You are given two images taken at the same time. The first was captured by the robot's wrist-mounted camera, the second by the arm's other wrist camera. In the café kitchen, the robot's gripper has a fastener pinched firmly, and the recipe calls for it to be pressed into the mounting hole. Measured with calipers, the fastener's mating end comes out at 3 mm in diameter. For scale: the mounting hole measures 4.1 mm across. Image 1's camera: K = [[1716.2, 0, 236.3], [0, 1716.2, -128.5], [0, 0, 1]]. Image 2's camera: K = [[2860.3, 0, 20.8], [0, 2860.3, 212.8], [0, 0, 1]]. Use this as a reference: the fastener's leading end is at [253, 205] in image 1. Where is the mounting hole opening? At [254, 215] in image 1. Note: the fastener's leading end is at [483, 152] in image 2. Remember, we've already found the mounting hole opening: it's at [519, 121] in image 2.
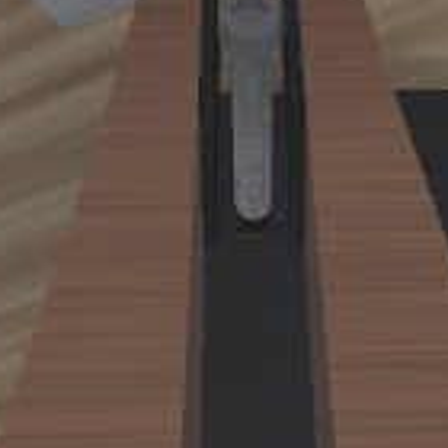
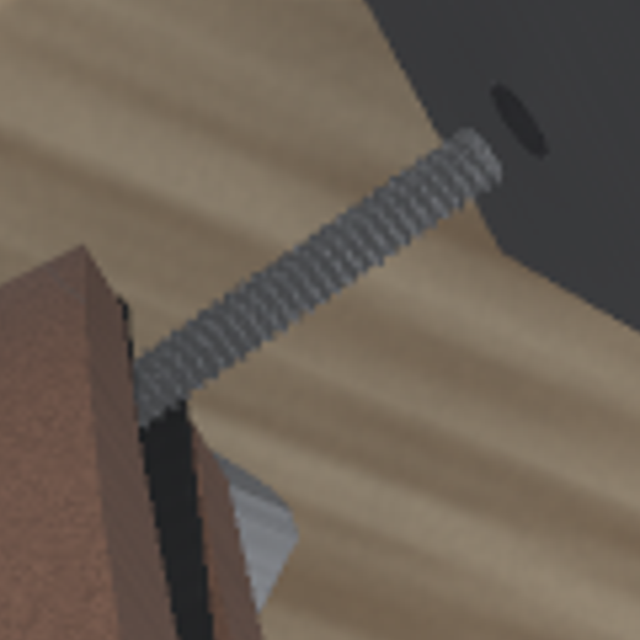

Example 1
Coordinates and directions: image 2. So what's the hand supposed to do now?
It's lined up and straight, so slide it straight in.
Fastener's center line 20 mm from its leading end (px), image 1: [250, 49]
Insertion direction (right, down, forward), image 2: [0.82, -0.56, 0.11]
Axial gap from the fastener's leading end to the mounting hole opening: 2.2 mm
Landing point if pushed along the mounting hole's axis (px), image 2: [524, 124]
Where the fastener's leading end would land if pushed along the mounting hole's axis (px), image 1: [254, 220]
